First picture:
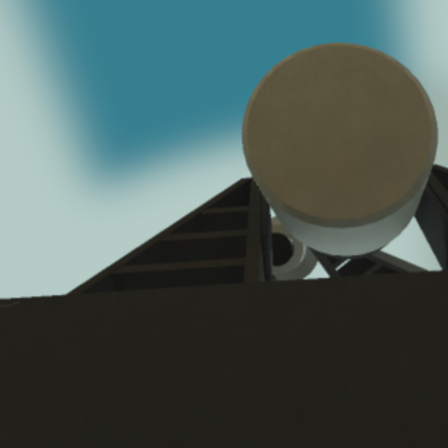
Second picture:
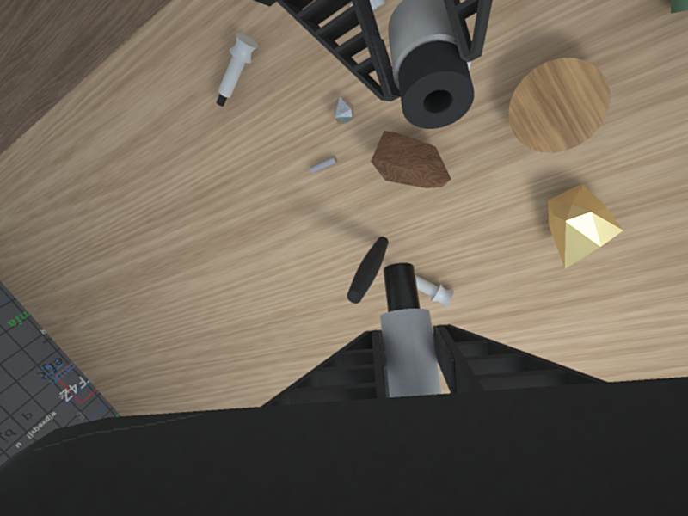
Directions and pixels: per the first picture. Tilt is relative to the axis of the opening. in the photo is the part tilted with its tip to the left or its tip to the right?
right
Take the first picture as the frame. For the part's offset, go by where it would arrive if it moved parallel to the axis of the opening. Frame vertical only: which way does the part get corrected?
Toward the top
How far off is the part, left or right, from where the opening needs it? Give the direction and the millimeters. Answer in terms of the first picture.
20.2 mm left
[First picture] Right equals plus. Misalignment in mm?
-20.2 mm
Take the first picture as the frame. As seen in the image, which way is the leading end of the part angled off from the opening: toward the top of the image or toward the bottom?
bottom
